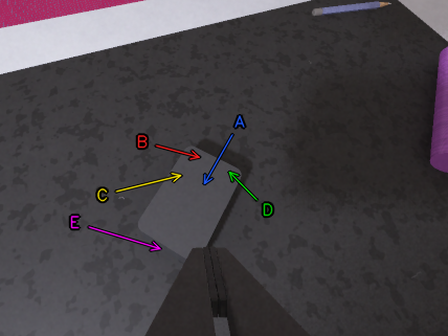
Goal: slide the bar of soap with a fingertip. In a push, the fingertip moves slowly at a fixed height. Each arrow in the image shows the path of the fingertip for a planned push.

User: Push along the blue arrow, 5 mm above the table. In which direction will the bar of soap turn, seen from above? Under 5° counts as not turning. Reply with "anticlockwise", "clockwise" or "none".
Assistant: none

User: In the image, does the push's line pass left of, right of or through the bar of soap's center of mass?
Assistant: Through it

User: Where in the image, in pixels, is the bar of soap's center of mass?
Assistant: [191, 202]

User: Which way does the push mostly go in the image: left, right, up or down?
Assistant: down

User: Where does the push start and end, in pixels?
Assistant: From [232, 134] to [204, 183]
